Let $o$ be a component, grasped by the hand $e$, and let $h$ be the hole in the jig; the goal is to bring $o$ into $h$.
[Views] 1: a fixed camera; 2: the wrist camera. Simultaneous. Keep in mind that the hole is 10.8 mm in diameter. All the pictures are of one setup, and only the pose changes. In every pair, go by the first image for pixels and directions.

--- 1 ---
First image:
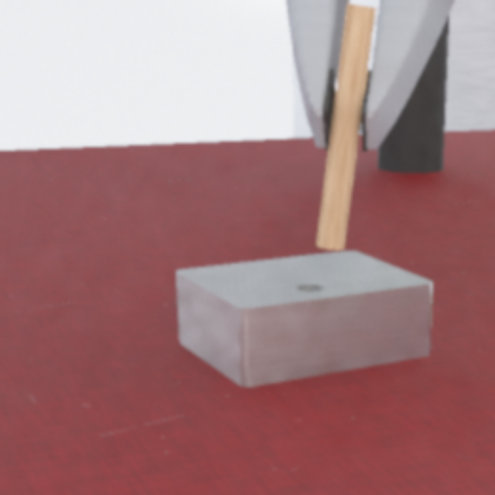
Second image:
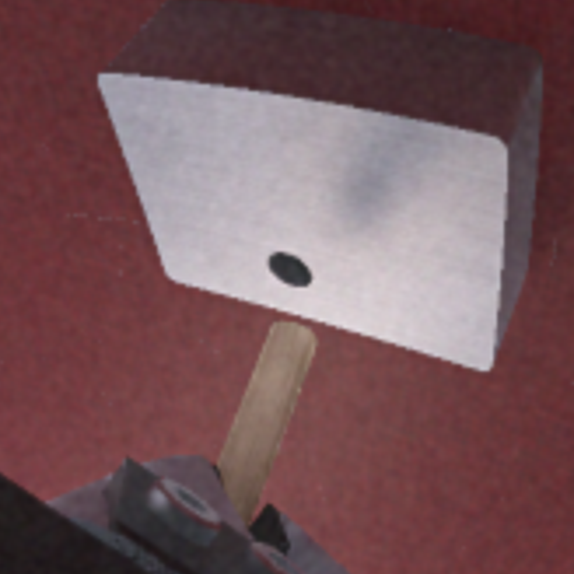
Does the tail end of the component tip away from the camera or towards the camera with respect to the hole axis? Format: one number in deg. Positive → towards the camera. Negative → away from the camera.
-1
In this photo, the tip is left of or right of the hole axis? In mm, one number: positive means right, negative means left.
8
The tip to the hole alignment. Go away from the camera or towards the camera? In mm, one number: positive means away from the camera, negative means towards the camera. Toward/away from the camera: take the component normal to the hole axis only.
-2
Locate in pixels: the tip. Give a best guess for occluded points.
(330, 246)
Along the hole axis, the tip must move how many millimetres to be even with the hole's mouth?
15 mm

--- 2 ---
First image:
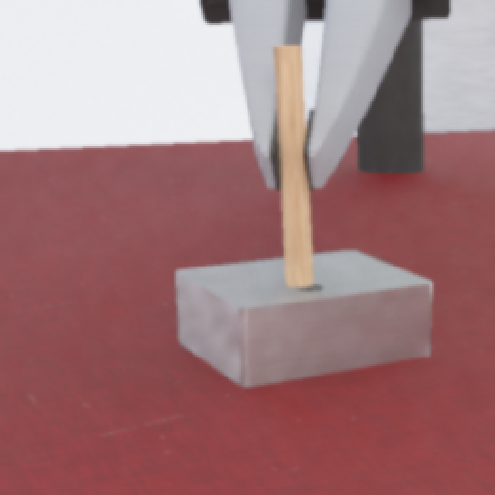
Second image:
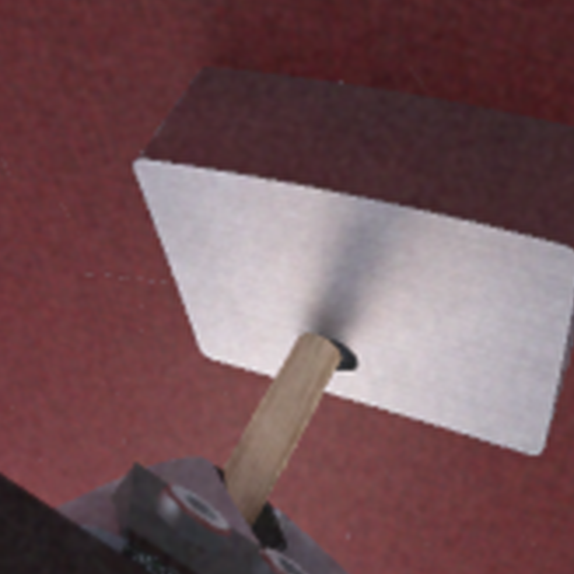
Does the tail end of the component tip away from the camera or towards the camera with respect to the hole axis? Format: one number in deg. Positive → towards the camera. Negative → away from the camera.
-1
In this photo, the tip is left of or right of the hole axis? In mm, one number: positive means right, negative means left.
-4
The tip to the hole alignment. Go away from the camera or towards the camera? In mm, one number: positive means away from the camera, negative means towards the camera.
-1
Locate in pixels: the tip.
(299, 284)
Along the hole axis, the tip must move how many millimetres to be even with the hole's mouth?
1 mm

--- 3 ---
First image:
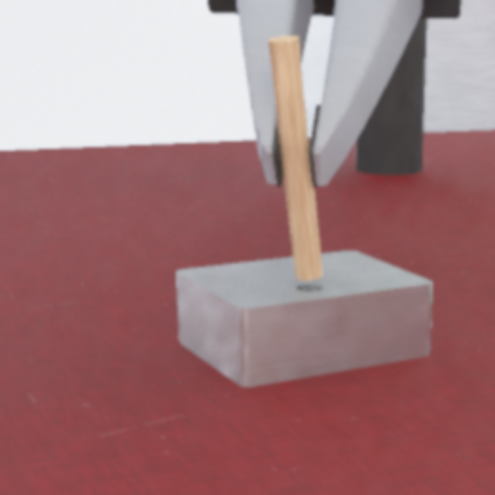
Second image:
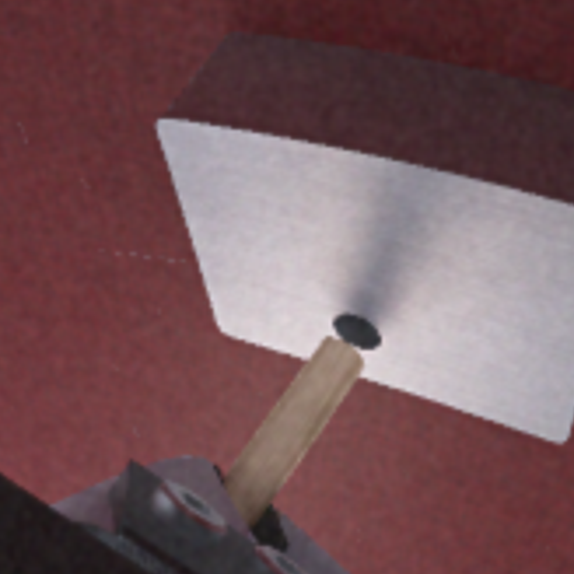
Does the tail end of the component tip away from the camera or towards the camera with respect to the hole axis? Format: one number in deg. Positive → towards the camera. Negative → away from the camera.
8
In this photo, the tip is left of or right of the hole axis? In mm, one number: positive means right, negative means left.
0
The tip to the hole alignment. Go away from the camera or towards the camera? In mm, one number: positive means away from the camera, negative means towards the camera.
1
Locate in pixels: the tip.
(309, 275)
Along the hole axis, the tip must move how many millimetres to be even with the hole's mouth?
5 mm
